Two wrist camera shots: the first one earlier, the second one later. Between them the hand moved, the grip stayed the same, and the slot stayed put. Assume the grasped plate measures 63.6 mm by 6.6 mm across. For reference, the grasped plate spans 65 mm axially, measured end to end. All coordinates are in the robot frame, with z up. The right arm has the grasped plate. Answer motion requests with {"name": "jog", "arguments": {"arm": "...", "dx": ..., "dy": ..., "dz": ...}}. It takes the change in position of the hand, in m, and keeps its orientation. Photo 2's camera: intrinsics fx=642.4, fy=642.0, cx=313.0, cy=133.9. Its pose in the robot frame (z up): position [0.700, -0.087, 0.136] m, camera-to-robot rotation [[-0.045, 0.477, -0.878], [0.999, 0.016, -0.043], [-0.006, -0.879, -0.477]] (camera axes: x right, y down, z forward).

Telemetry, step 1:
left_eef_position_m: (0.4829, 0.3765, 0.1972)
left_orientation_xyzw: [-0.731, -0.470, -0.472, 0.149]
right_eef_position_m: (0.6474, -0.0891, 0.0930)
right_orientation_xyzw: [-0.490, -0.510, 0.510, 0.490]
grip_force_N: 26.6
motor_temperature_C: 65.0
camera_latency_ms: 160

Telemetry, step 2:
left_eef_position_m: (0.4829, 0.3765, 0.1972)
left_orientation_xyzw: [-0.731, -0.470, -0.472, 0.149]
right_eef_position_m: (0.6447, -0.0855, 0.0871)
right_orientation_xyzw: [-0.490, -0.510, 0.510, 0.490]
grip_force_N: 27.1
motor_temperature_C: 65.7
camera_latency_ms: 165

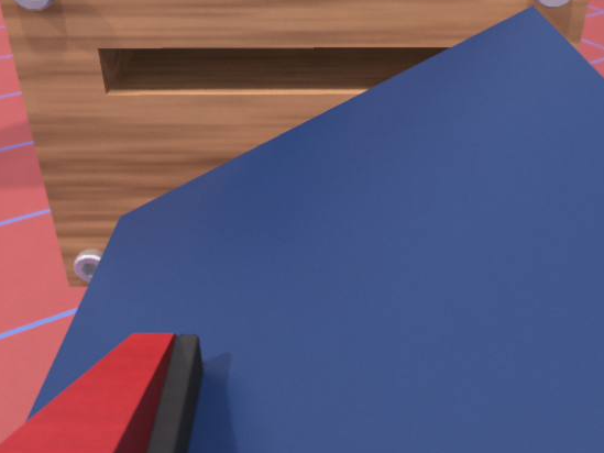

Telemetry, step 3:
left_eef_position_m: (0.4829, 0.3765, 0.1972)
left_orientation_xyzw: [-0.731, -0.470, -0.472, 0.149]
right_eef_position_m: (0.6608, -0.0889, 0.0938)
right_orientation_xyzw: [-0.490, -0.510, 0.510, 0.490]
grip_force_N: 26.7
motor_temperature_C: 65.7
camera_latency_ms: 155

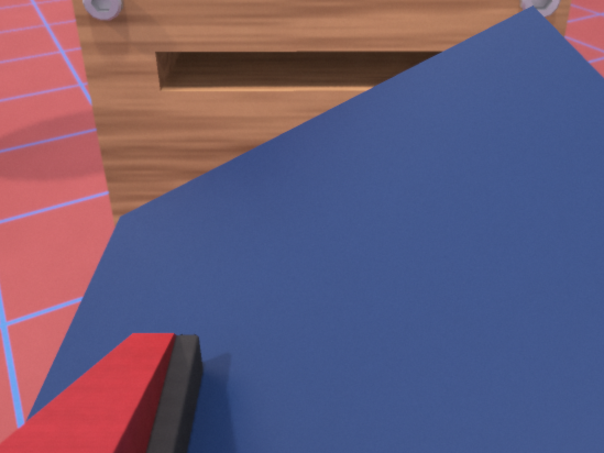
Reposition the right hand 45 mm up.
{"name": "jog", "arguments": {"arm": "right", "dx": 0.0000, "dy": 0.0000, "dz": 0.0450}}
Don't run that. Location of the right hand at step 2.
(0.6447, -0.0855, 0.0871)
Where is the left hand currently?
(0.4829, 0.3765, 0.1972)
